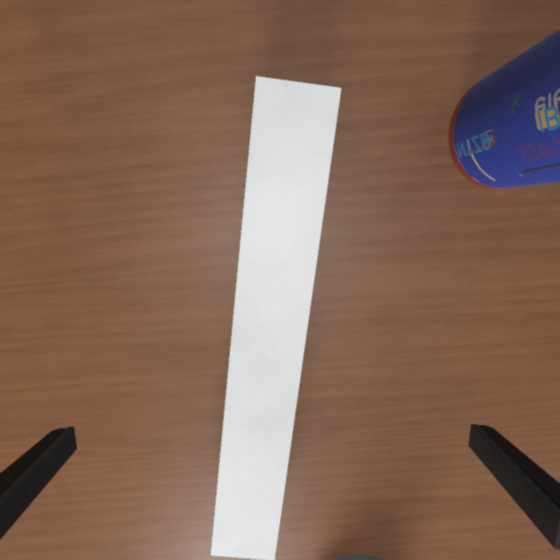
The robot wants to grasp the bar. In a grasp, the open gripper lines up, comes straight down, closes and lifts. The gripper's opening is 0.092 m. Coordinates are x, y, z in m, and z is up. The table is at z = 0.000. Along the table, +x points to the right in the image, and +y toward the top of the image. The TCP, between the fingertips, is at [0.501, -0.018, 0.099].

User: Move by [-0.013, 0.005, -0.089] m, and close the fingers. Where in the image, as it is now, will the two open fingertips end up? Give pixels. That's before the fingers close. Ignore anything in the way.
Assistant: [156, 308] and [341, 308]

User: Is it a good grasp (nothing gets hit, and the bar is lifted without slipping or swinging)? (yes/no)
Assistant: yes

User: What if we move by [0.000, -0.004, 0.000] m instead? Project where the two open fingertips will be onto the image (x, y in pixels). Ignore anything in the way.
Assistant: [78, 450] and [466, 447]

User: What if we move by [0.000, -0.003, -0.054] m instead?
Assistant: [158, 352] and [389, 351]

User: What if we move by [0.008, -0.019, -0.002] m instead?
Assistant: [125, 497] and [488, 494]

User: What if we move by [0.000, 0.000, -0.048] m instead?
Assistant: [153, 351] and [394, 350]

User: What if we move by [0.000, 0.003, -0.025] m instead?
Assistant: [124, 374] and [422, 373]

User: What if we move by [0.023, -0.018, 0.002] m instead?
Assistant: [176, 507] and [557, 503]
